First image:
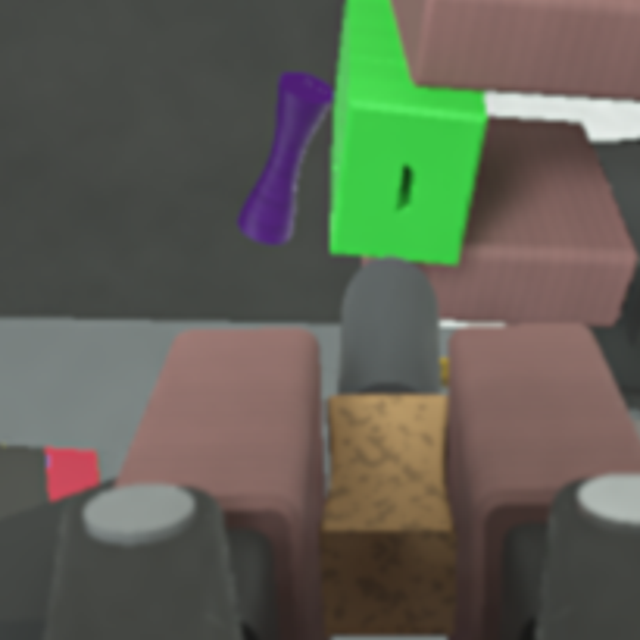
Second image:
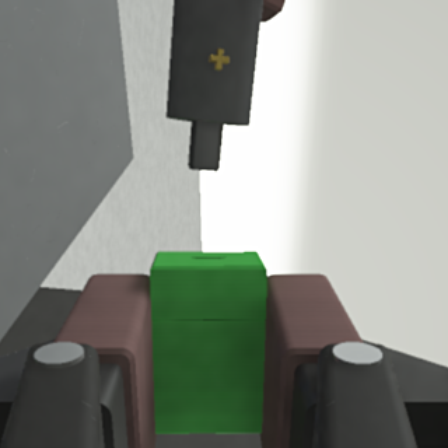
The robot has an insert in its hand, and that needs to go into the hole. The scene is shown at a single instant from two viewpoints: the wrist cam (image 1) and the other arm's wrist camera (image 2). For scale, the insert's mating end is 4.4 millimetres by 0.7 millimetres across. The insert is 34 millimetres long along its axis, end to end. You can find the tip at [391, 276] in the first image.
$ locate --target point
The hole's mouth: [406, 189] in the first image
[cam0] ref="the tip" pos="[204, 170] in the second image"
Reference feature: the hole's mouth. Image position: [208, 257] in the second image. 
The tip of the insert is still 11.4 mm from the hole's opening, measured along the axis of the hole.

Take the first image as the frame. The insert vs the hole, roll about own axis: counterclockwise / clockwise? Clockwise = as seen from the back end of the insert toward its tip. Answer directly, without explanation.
counterclockwise

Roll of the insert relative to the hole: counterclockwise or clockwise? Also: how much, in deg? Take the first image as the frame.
counterclockwise, 8°

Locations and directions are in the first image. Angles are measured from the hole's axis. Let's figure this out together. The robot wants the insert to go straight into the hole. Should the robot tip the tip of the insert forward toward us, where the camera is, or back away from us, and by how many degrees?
Forward toward us, 6 degrees.

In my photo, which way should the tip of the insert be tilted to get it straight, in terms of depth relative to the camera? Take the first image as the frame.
Toward the camera

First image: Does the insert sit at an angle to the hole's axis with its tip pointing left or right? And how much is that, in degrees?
right, 1°

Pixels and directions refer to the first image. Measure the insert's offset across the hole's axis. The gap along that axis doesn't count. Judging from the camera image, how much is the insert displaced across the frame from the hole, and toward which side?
1.5 mm toward the left

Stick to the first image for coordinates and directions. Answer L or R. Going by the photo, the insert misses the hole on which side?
L
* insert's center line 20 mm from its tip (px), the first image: [389, 435]
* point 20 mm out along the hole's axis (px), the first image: [412, 344]
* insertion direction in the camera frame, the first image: [-0.03, -0.73, 0.68]
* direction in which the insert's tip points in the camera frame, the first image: [-0.01, -0.66, 0.75]
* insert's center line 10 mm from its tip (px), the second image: [211, 89]
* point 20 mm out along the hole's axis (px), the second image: [207, 99]
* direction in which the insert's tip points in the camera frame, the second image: [-0.09, 0.95, 0.29]
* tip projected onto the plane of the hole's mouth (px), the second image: [204, 256]
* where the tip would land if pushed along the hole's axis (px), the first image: [388, 193]

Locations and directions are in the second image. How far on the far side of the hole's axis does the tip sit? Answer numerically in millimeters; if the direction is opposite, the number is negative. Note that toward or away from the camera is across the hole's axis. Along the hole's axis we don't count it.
1.4

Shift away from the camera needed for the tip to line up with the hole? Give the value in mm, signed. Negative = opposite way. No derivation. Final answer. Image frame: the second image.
-1.4

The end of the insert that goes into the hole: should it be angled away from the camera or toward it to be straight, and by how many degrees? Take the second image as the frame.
Away from the camera, 2°

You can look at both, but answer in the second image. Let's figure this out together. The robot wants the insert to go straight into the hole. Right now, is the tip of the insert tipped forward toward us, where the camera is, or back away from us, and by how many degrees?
Forward toward us, 2 degrees.
